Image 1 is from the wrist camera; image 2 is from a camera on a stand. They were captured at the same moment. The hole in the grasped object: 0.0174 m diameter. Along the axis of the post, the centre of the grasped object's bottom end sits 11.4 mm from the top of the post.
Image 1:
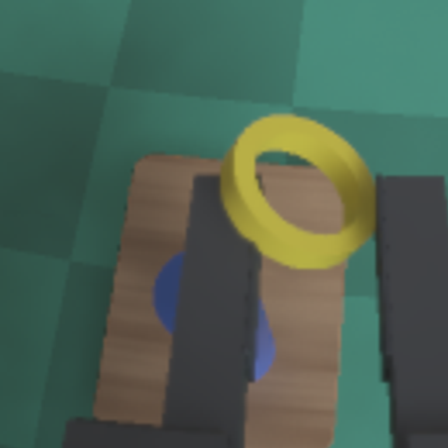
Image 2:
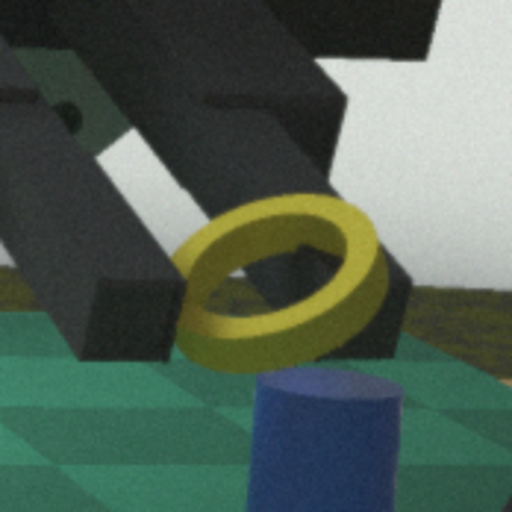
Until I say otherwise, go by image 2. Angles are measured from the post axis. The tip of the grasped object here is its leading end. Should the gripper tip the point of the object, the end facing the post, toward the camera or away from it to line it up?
Toward the camera
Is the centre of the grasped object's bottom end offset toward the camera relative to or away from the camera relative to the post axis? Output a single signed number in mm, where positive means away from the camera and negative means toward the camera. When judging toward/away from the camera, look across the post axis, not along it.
-18
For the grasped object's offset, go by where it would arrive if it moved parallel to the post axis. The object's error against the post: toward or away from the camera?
Toward
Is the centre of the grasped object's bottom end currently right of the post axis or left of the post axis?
Left
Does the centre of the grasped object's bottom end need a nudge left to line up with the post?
No
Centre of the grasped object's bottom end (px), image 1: (292, 199)
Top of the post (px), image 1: (205, 295)
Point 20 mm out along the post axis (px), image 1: (187, 264)
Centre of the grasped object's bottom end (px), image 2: (279, 301)
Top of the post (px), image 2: (330, 383)
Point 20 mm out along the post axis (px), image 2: (344, 202)
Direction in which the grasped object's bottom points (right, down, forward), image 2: [0.28, 0.86, 0.42]
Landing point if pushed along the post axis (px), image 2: (271, 410)
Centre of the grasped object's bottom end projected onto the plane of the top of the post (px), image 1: (294, 221)
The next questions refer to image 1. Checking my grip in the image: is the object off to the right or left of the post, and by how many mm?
Right, 17 mm
